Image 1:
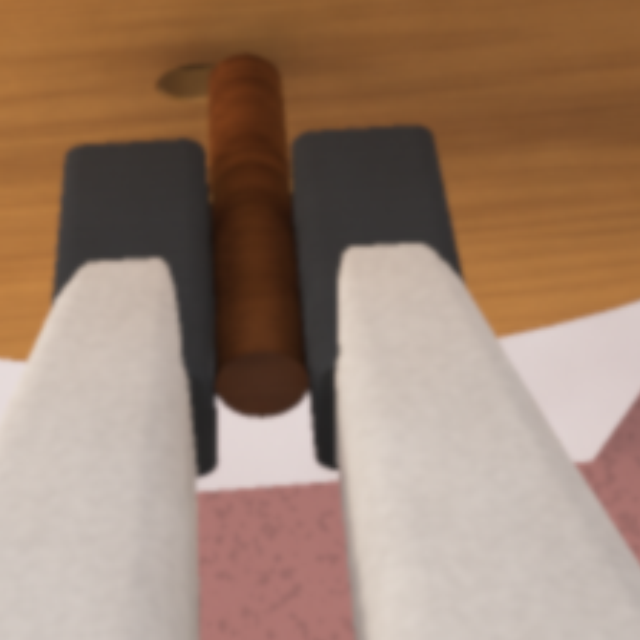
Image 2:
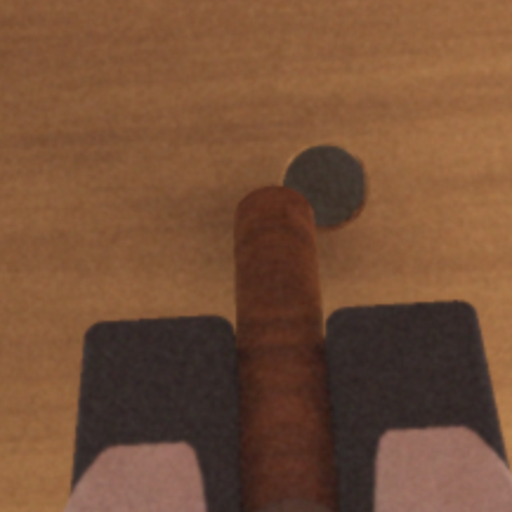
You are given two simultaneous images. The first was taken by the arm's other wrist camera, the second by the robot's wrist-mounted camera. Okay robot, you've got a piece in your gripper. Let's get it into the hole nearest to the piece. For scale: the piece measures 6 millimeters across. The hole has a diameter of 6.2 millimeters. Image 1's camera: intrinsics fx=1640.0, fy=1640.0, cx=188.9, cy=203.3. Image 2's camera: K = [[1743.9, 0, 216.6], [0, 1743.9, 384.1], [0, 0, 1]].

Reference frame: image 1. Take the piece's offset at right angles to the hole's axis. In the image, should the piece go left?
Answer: Yes
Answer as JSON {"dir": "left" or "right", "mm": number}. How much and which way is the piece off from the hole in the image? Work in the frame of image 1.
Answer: {"dir": "right", "mm": 3.9}
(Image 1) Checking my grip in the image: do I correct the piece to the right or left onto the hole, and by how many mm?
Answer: Left, 3.9 mm
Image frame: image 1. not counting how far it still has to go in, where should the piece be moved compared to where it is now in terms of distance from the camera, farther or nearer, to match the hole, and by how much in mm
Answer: farther, 2.1 mm
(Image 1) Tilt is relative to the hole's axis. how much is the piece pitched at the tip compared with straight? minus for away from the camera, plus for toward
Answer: -28.3°
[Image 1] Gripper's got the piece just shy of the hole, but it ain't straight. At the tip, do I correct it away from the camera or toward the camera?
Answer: Toward
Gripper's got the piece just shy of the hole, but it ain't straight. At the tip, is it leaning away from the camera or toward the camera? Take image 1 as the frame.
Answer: Away
